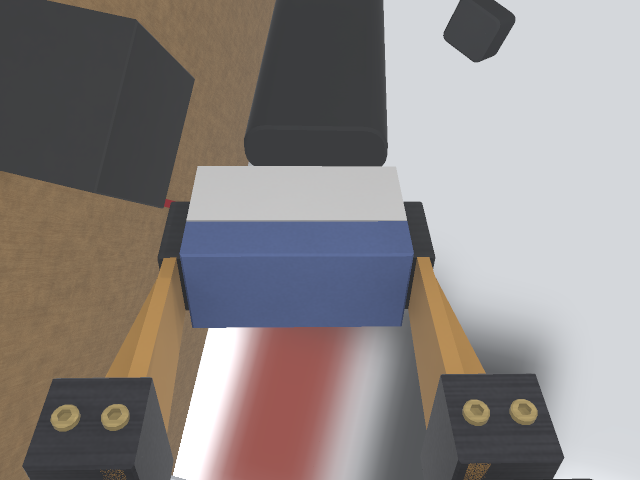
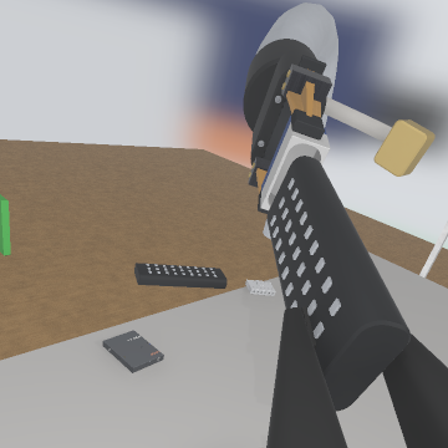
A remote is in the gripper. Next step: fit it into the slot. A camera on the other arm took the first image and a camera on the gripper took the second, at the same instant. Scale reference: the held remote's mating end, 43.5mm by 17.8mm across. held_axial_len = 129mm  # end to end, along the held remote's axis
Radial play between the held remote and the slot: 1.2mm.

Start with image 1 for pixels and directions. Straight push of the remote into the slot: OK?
No. Tilt the remote's rear end 5° left and 5° away from the camera, pivoting on its tip. Twist it 3° counterclockwise, as seen from its rear end. Move the remote 5.3 mm left and 3.9 mm toward the camera. Then guide it straight in.
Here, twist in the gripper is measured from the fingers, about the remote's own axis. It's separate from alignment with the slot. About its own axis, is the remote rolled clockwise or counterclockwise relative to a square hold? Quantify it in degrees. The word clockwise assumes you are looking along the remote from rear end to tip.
Clockwise, 19°
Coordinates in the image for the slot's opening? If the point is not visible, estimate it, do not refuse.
(297, 202)
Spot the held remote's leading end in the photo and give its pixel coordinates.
(315, 151)
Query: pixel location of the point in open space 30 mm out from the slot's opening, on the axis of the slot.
(297, 139)
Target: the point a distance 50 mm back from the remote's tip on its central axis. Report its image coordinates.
(324, 63)
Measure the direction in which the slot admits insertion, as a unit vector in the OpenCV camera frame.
[0.03, 0.66, -0.75]
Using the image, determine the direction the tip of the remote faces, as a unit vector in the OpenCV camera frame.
[-0.05, 0.72, -0.69]
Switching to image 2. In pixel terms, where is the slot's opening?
(293, 180)
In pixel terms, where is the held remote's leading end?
(293, 194)
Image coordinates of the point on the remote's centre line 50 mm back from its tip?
(309, 241)
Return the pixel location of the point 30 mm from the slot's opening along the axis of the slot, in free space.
(295, 205)
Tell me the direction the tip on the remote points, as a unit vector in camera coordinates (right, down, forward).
[0.00, -0.65, 0.76]
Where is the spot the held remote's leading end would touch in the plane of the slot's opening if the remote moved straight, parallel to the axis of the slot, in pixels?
(291, 170)
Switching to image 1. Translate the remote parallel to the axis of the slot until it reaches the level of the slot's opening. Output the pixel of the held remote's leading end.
(317, 213)
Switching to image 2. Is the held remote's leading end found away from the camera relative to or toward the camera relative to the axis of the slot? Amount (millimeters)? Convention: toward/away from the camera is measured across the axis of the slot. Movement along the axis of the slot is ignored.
Toward, 6.5 mm
